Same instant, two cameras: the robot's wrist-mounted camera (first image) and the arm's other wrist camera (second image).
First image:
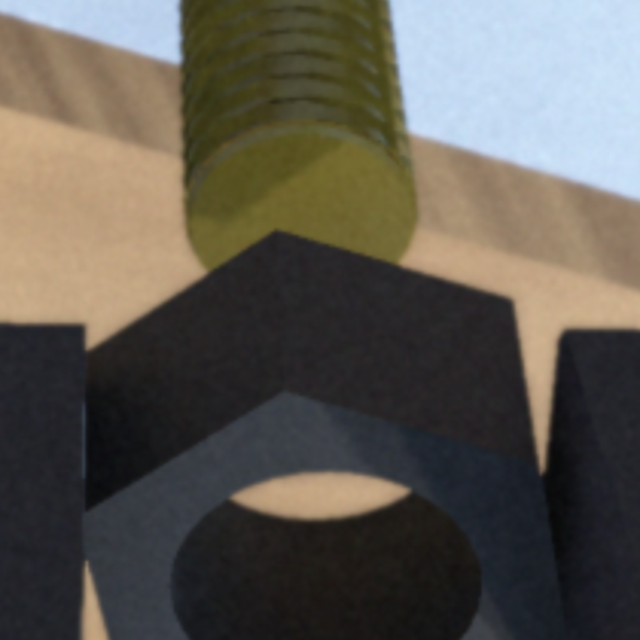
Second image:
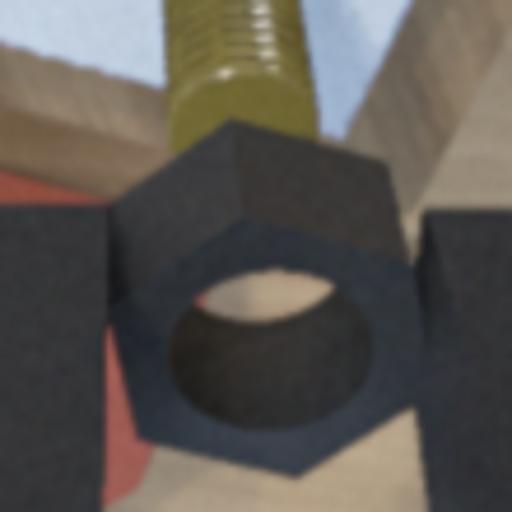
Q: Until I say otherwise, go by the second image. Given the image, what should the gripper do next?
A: It's lined up and straight, so guide it straight on.
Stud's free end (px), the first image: (301, 222)
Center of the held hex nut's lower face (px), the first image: (315, 412)
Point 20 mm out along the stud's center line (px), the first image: (330, 596)
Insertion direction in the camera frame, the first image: [0.02, -0.46, 0.89]
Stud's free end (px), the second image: (244, 133)
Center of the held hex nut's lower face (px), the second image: (257, 245)
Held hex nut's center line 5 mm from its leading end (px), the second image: (265, 307)
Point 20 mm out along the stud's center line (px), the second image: (270, 374)
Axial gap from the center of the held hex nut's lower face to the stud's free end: 1.1 cm
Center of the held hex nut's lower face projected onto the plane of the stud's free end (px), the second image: (244, 128)
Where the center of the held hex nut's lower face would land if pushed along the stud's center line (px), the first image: (301, 230)
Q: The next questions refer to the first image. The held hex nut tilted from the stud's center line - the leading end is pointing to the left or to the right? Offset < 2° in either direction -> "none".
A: none
